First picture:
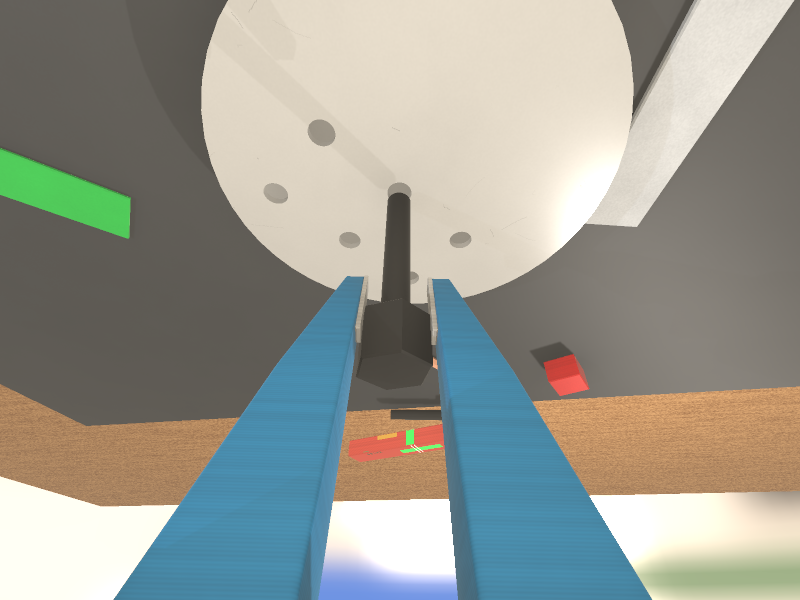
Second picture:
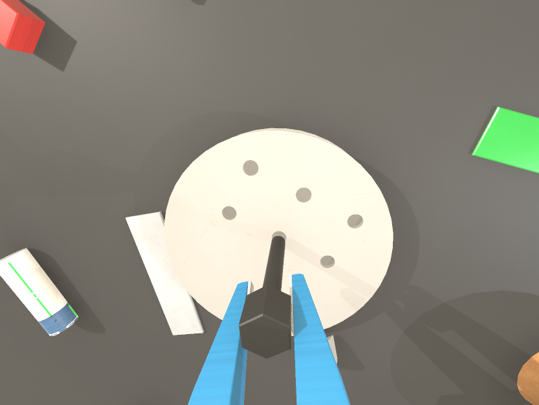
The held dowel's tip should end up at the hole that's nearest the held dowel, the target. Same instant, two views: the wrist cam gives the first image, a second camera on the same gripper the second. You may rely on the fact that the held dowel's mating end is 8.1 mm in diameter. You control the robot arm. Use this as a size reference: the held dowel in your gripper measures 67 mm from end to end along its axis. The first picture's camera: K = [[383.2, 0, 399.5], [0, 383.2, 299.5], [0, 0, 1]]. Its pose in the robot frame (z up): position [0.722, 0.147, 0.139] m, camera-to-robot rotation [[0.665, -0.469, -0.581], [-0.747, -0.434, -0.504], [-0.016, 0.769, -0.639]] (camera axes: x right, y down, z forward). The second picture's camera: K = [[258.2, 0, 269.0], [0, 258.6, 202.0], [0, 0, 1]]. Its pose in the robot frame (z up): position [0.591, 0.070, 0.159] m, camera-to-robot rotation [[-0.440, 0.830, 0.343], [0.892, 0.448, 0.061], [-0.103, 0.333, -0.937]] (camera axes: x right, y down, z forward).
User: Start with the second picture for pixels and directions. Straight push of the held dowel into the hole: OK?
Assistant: Yes. It's lined up and straight, so slide it straight in.
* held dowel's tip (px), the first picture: (399, 202)
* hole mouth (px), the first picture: (399, 193)
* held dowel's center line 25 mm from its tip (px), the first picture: (397, 251)
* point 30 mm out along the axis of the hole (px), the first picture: (397, 250)
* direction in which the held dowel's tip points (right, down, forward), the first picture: [0.02, -0.77, 0.64]
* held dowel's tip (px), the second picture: (278, 242)
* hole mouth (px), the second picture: (279, 237)
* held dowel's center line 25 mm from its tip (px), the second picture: (274, 266)
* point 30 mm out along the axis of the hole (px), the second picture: (274, 266)
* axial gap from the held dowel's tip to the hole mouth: 5.5 mm
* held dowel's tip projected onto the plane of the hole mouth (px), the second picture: (279, 237)
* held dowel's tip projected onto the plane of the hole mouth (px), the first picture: (399, 193)
